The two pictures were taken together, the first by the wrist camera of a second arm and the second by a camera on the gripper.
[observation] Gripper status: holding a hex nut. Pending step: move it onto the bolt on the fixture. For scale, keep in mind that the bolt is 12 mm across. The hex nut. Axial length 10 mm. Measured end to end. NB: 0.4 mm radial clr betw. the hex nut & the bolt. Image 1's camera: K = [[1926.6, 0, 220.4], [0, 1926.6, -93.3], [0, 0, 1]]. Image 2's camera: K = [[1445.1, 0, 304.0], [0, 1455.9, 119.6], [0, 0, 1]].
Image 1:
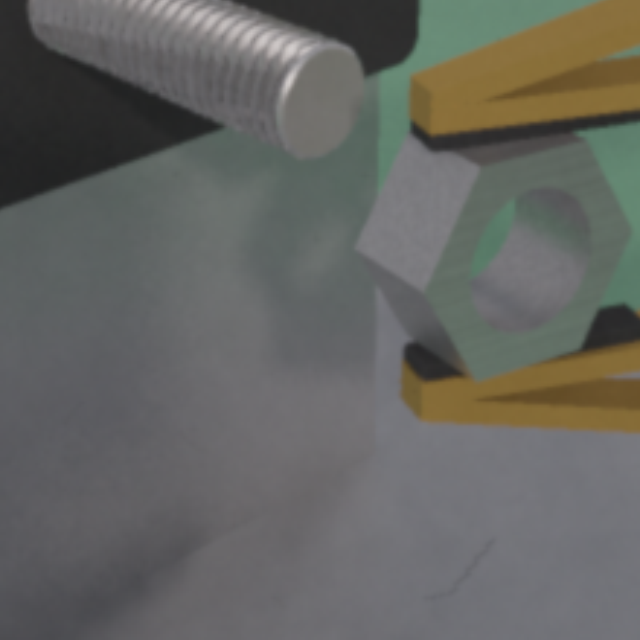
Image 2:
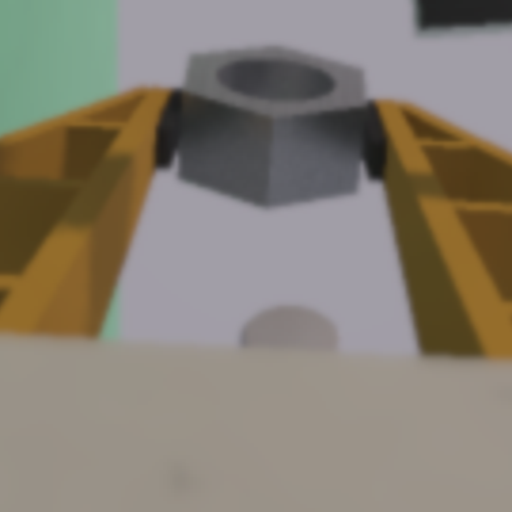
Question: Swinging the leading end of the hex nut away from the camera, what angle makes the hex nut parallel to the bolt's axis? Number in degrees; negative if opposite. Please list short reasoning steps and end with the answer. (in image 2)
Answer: If it were straight, the hex nut would be seen about 55° from end-on
It's seen about 66° from end-on
Its rear end leans 66 - 55 = 11° farther from the camera, so its leading end points closer to the camera
Answer: 11
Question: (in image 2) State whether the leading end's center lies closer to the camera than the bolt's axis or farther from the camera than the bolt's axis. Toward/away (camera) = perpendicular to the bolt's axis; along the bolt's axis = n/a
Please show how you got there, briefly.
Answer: Image 2: leading end at [268, 166], bolt at [291, 336]
Image 1: leading end at [457, 218], bolt at [324, 101]
Let g be the gap along the axis, d the offset away from image 2's camera, and s the offset to the right in image 2
s ≈ -3.7 mm
In image 2 it looks 18.0 mm out along the axis: 0.75 g + 0.66 d + 0.01 s = 18.0
In image 1 it looks 14.6 mm out along the axis: 0.75 g - 0.58 d - 0.32 s = 14.6
Solving: g = 20.8 mm, d = 3.7 mm
Answer: Farther
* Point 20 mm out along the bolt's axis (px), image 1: [482, 165]
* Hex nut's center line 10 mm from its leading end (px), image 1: [530, 260]
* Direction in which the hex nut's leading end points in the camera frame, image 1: [-0.50, -0.21, 0.84]
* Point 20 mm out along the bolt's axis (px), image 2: [301, 194]
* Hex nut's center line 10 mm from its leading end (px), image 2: [275, 80]
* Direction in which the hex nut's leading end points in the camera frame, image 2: [-0.09, 0.93, 0.37]
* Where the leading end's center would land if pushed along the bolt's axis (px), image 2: [261, 312]
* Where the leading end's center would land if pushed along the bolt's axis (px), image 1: [295, 147]
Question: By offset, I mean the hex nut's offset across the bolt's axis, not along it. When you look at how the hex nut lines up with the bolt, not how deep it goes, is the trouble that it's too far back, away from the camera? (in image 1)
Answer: No
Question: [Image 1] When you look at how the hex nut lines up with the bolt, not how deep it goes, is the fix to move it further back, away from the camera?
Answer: Yes
